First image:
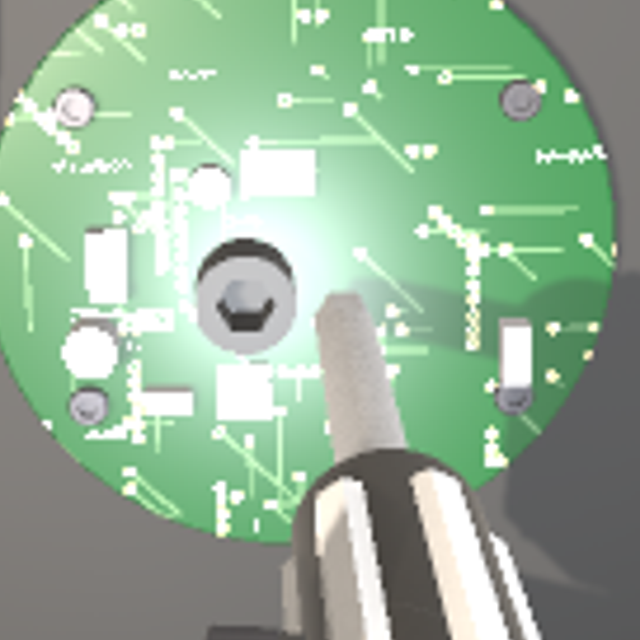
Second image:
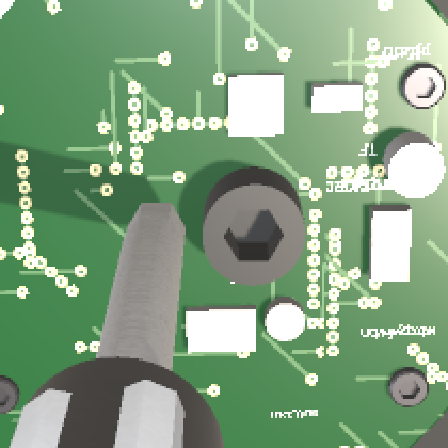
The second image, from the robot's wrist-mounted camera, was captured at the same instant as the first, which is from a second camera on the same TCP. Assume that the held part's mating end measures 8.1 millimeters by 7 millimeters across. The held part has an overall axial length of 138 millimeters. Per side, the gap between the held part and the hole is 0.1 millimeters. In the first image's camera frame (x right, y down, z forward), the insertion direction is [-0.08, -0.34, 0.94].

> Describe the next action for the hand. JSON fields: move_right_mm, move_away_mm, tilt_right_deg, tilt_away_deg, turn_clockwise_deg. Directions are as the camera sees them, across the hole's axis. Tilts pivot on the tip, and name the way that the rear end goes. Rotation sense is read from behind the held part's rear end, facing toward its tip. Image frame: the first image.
{"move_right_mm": -13.2, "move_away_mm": -2.9, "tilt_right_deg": 0, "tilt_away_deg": 0, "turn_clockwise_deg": -3}

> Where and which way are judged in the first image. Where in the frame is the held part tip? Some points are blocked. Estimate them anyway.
[342, 316]

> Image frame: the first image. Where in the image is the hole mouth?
[245, 306]

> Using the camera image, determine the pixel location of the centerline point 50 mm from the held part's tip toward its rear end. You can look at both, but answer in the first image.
[368, 441]

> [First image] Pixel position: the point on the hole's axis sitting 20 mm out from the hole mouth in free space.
[246, 349]

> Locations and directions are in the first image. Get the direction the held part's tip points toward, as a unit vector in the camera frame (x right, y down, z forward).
[-0.08, -0.34, 0.94]

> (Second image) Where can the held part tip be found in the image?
[156, 226]

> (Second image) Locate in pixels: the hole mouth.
[253, 235]

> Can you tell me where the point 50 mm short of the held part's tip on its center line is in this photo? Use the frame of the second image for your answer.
[135, 351]

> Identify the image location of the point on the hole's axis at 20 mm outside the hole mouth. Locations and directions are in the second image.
[256, 279]

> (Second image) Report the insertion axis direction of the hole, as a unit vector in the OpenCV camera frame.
[0.08, -0.45, 0.89]

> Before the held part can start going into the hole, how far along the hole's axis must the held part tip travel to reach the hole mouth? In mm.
0.1 mm

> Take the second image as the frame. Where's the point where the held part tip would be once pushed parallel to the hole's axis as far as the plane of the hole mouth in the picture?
[156, 226]

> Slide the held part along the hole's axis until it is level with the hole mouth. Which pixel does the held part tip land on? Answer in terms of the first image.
[342, 315]
